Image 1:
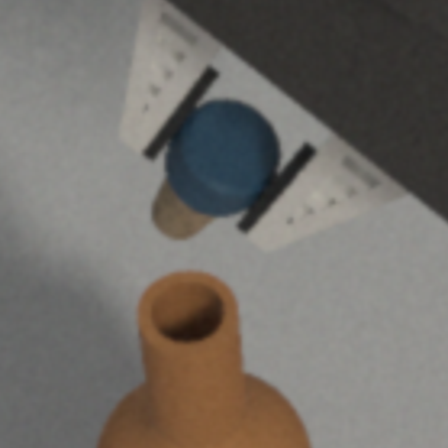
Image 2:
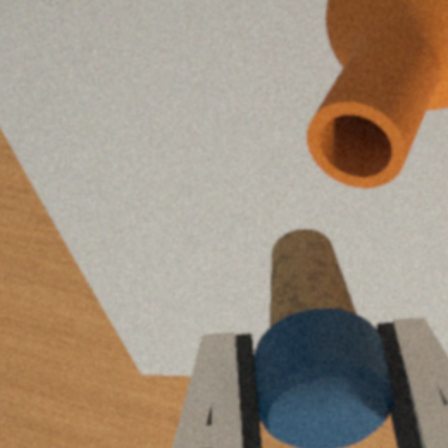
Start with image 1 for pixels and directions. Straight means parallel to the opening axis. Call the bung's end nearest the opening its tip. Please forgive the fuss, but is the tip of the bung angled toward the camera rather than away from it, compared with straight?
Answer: No
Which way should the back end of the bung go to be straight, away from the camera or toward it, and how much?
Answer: Away from the camera, 15 degrees.
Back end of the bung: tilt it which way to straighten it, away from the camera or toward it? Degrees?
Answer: Away from the camera, 15°
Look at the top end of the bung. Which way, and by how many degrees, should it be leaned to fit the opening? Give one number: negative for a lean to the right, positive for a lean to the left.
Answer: +19°
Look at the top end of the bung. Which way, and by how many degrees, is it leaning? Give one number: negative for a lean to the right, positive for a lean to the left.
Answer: -19°
